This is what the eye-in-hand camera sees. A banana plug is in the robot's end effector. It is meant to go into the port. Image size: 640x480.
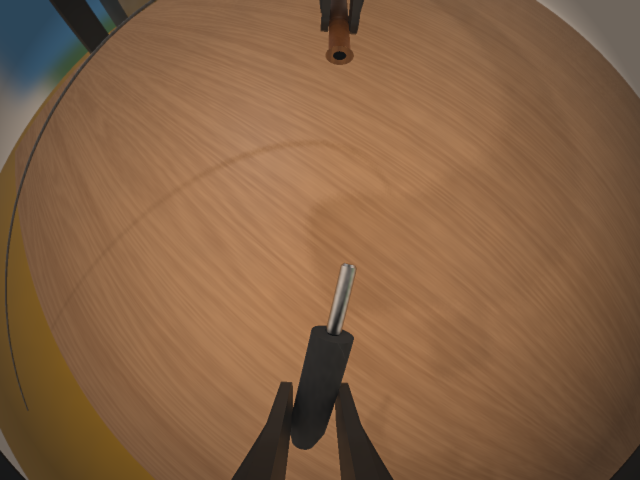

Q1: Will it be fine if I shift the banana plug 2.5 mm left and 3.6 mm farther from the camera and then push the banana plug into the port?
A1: Not yet. Tilt the banana plug's back end 11 degrees right and 6 degrees closer to the camera, pivoting on its tip. Then make that move, and guide it straight in.
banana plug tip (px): [349, 264]
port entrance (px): [339, 55]
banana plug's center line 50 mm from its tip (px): [307, 426]
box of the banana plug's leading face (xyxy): [343, 262, 355, 265]
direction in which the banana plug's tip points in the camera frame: [0.21, -0.98, -0.02]
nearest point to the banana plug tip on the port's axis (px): [339, 264]
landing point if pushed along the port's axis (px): [346, 48]
